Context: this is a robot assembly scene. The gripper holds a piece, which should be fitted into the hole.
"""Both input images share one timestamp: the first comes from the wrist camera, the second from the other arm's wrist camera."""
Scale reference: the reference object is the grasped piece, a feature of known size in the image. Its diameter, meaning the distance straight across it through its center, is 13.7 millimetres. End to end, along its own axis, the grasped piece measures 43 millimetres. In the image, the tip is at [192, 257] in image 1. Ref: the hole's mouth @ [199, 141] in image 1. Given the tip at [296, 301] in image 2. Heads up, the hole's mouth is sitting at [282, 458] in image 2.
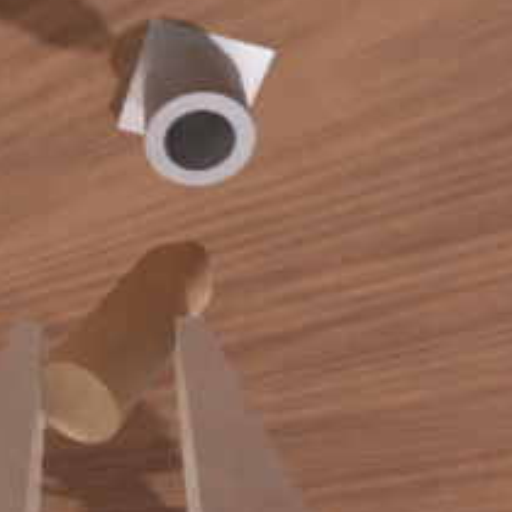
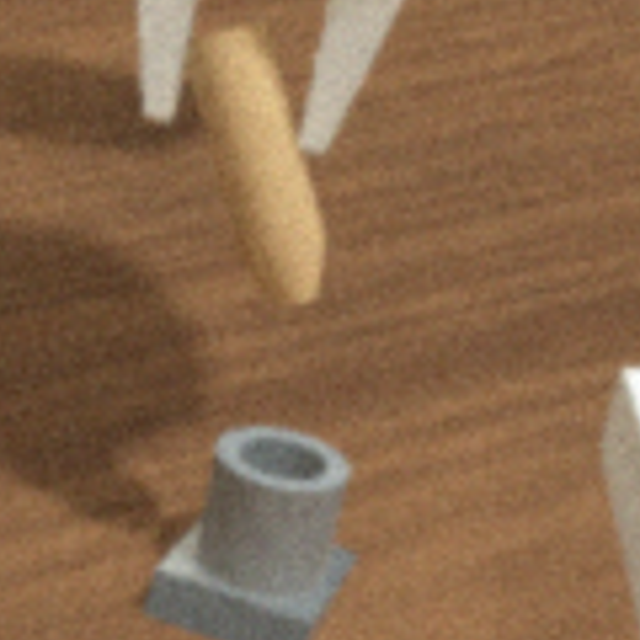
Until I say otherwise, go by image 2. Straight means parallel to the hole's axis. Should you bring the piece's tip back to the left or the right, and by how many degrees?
The left, 27°

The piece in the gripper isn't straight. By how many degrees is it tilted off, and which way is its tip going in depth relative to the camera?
11°, tip toward the camera

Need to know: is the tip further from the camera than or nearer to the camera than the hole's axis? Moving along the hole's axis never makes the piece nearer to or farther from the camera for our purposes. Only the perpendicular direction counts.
nearer
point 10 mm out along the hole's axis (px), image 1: [204, 171]
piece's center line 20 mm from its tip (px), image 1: [146, 314]
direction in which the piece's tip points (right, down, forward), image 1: [0.42, -0.49, 0.76]
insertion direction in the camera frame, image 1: [-0.03, -0.71, 0.70]
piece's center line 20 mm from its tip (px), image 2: [263, 178]
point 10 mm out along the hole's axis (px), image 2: [294, 404]
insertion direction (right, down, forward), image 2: [-0.18, 0.91, 0.37]
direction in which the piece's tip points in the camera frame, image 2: [0.27, 0.95, 0.13]
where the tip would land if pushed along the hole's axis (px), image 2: [261, 467]
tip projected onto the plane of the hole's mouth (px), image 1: [182, 161]
